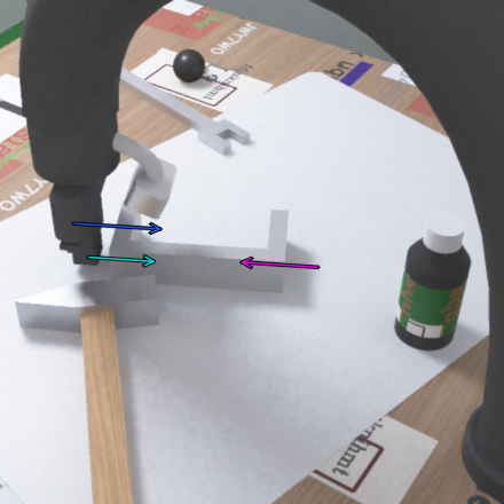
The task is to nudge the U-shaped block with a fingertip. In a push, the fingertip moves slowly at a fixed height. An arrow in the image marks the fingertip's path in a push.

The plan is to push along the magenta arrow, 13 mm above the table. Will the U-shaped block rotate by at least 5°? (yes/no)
no
